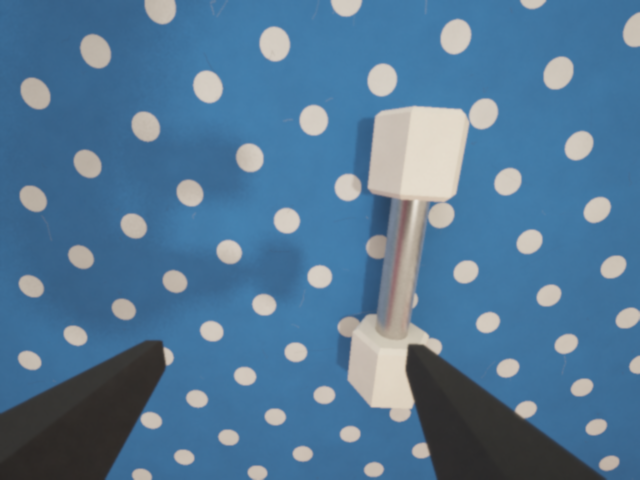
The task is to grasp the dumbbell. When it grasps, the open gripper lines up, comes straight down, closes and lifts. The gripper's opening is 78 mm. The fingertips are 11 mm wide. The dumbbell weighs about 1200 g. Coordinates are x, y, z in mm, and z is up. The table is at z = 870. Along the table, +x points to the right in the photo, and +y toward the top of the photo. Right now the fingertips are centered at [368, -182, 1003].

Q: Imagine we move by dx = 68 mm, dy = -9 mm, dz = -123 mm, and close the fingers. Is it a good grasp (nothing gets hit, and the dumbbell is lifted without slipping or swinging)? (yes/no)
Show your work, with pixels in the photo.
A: Open fingertips: [343, 255] and [449, 257]
Their height above the table: 11 mm
Way in: clear.
The fingers overlap it by 26 mm from their tips.
Width at the pads: 24 mm
Once gripped, the pads press on it head-on.
Weight: about 1200 g
Center of mass: [400, 267], 3 mm horizontally from the middle of where it's gripped
The pads can hold that.
Answer: yes

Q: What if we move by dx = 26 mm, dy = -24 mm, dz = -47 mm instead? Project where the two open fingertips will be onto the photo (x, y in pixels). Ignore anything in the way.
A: [272, 333] and [427, 335]

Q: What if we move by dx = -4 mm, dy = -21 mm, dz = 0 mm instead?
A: [163, 405] and [390, 408]
